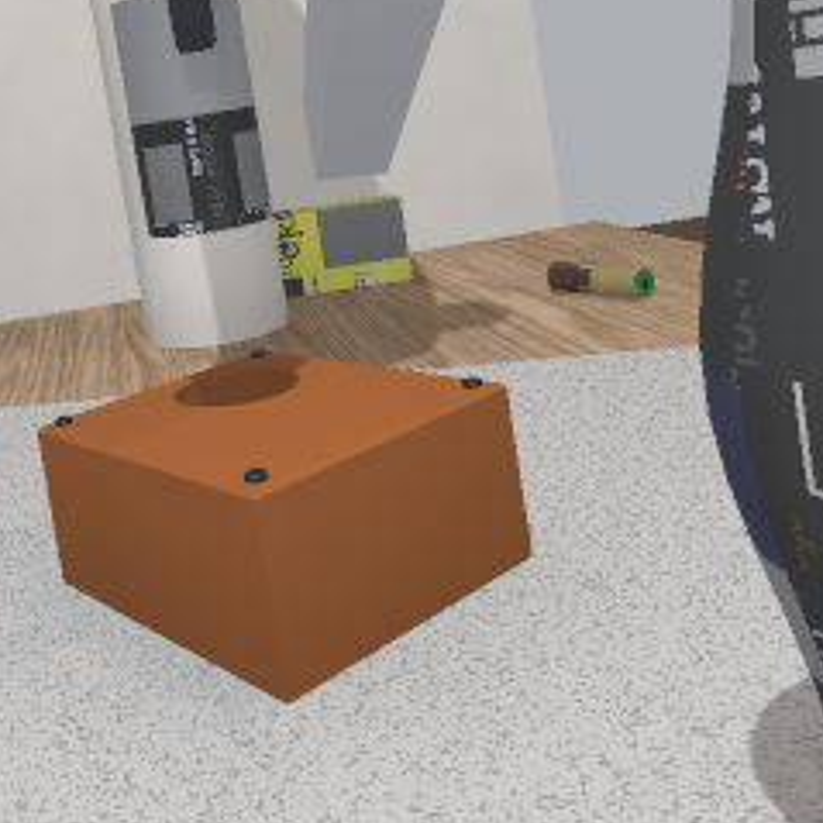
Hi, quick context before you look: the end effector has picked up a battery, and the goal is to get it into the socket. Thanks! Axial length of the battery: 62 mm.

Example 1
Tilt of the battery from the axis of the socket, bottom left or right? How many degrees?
0°

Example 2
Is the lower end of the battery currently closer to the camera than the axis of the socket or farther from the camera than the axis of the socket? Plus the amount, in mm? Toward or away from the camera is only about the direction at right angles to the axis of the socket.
Hard to tell from this view: probably between 12 mm closer and 2 mm farther. I'd look again from closer, or from another side.

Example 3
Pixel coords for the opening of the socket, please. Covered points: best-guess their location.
(237, 386)

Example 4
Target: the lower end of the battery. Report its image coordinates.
(210, 225)

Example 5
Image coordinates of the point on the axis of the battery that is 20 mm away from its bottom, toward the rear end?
(198, 150)

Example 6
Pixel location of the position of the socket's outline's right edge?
(299, 377)

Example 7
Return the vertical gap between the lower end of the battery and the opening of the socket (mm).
43

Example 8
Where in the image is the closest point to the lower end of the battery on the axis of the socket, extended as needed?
(210, 225)

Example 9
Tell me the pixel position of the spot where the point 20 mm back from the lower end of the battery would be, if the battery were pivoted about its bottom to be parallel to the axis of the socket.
(198, 150)

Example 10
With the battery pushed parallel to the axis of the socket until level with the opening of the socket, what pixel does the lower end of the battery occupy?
(237, 386)

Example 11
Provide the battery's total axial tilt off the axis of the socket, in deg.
0
